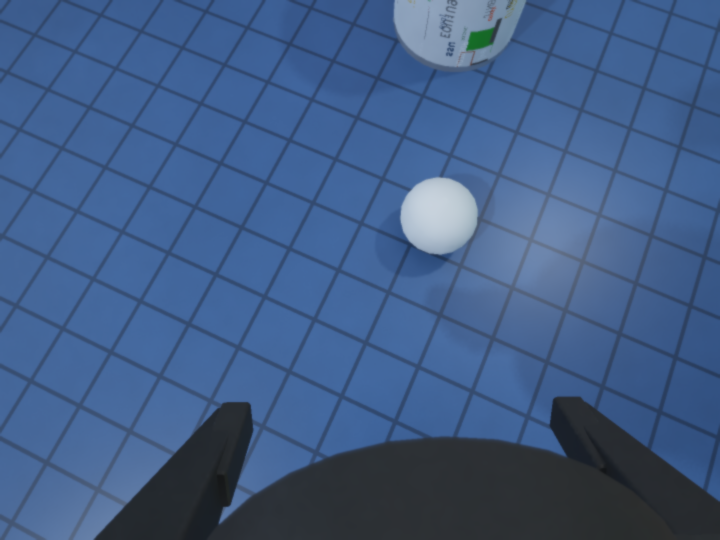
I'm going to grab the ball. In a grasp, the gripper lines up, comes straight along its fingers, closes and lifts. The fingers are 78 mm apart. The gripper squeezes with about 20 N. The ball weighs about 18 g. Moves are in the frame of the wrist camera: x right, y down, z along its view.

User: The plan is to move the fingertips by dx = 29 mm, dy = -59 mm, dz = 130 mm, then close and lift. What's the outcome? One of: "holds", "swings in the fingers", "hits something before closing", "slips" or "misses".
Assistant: holds

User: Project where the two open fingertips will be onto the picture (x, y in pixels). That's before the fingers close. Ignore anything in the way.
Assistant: [361, 230] and [512, 228]

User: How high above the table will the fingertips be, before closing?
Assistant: 14 mm

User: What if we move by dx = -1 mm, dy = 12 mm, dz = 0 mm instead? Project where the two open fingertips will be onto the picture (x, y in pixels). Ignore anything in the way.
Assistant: [248, 464] and [546, 459]

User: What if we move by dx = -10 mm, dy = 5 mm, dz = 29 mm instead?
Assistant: [239, 407] and [484, 402]

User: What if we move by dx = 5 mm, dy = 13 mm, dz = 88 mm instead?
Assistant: [307, 386] and [486, 383]
